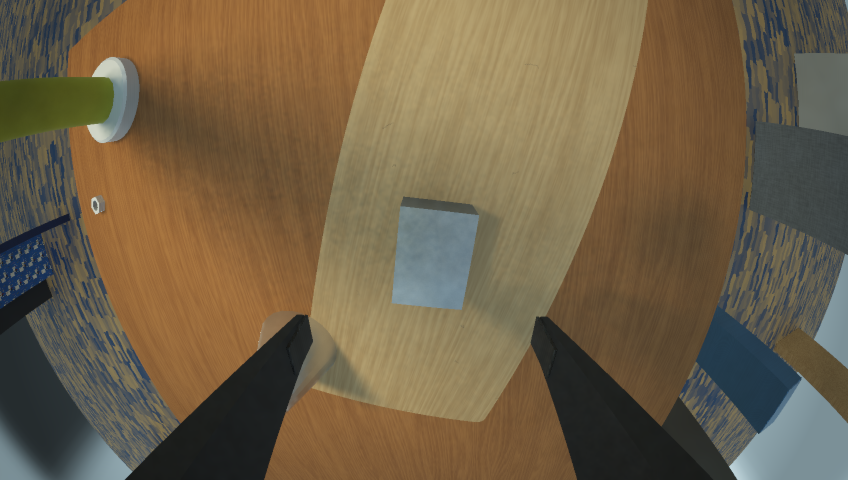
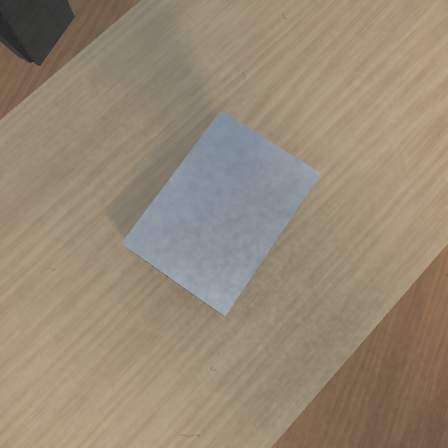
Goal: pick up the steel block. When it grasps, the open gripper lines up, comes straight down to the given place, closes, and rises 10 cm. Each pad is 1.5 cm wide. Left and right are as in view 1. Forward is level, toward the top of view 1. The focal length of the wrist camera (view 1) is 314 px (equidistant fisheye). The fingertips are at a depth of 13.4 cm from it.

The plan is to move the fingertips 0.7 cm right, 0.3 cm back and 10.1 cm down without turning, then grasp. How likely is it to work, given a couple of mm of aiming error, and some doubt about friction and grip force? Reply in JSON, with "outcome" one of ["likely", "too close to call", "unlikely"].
{"outcome": "likely"}

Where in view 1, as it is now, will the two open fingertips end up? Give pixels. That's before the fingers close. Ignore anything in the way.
[362, 252] and [499, 253]

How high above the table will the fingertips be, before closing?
1.6 cm
